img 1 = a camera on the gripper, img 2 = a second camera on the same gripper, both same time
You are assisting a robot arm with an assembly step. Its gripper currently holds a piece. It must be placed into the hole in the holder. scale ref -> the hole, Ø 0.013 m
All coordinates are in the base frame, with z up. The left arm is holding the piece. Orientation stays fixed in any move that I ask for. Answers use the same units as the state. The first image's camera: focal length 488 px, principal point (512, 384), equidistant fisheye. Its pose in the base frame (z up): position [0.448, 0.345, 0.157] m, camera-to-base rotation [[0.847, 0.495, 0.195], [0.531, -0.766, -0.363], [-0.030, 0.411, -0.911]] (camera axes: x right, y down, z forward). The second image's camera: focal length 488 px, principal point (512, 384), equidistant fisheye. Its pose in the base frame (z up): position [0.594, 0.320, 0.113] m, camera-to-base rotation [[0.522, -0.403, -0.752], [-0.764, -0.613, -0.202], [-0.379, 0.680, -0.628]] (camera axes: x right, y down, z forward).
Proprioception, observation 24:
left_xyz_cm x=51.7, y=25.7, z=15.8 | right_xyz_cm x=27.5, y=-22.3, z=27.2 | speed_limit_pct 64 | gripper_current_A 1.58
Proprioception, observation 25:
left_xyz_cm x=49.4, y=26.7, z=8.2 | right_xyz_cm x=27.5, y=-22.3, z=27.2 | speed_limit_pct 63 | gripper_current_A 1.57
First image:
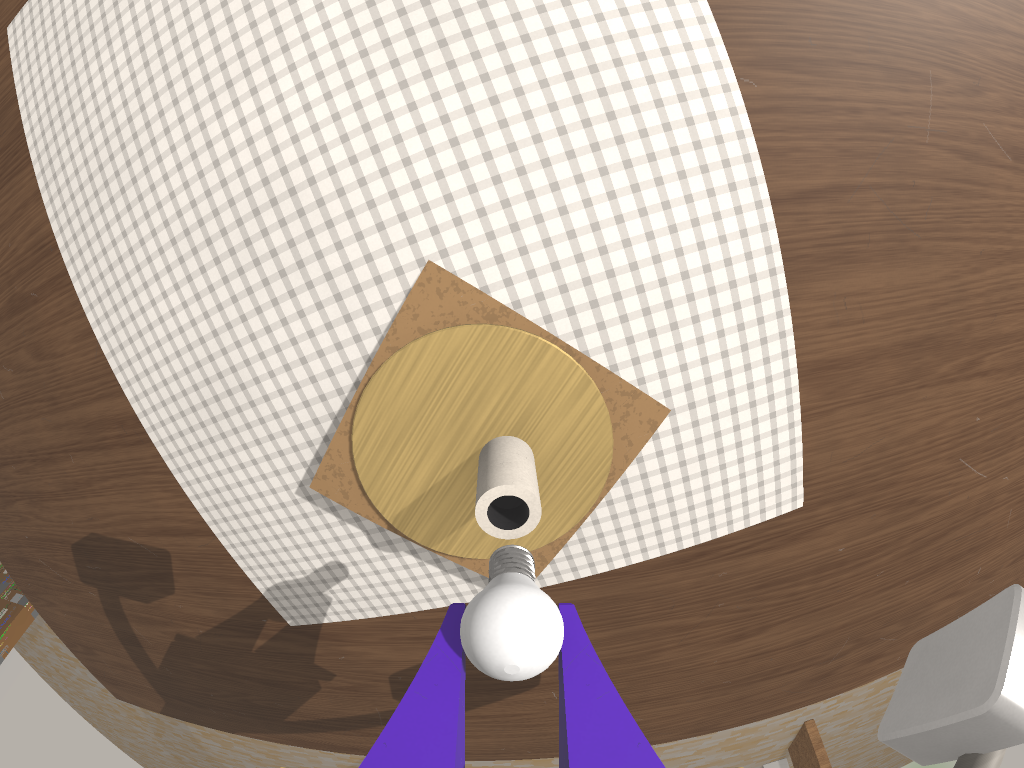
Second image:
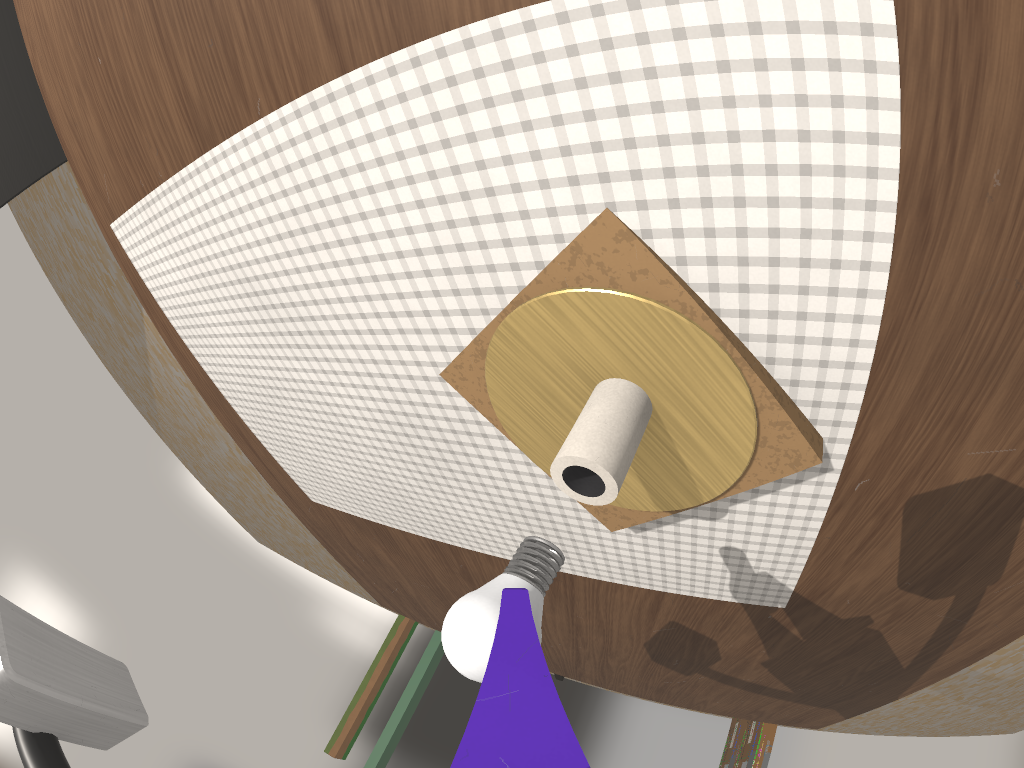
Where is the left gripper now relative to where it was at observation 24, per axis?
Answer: x=-2.3, y=1.0, z=-7.6
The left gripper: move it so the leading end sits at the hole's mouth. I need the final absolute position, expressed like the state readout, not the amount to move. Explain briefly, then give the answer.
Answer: Now at x=49.4, y=26.7, z=8.2
Move by x=0.0, y=-0.3, z=-2.4
x: 49.4 + 0.0 = 49.4
y: 26.7 - 0.3 = 26.4
z: 8.2 - 2.4 = 5.8
Final answer: x=49.4, y=26.4, z=5.8
